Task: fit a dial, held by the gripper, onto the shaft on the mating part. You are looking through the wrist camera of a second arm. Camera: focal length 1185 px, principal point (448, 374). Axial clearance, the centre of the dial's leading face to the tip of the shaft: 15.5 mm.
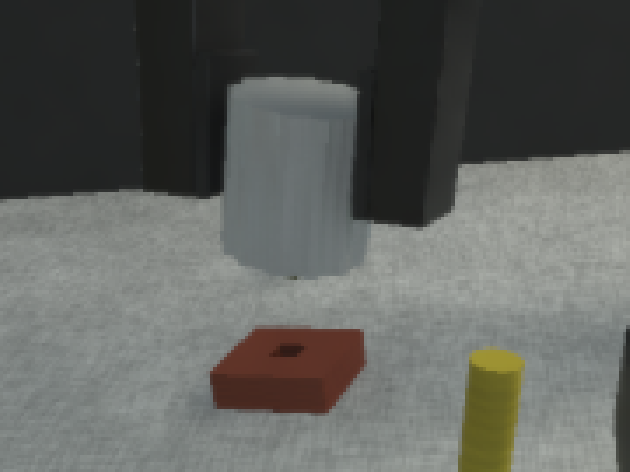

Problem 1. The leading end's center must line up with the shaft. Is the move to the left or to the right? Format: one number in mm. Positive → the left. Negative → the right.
-31.8
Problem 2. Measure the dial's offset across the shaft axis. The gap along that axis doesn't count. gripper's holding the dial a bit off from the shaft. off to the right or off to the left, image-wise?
to the left
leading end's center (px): (294, 249)
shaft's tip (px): (497, 359)
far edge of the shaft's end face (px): (496, 348)
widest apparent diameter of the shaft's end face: 55 px
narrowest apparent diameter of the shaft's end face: 23 px
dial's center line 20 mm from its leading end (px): (305, 117)
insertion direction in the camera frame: [-0.09, 0.90, 0.43]
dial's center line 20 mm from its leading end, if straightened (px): (299, 115)
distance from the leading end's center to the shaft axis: 31.8 mm
